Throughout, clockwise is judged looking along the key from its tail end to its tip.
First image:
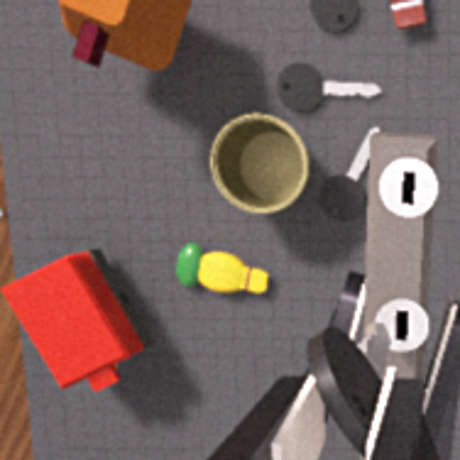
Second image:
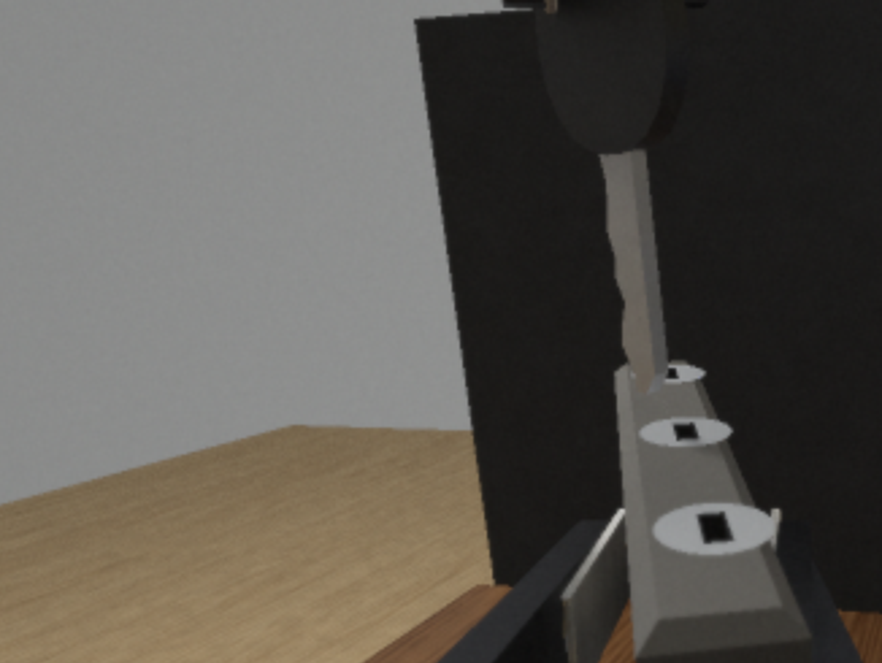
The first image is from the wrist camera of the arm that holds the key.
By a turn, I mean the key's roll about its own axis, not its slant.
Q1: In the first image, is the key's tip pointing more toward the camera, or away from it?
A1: Away
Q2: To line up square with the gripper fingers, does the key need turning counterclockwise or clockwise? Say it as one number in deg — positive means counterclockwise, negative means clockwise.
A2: -32
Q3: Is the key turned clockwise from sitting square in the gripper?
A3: No
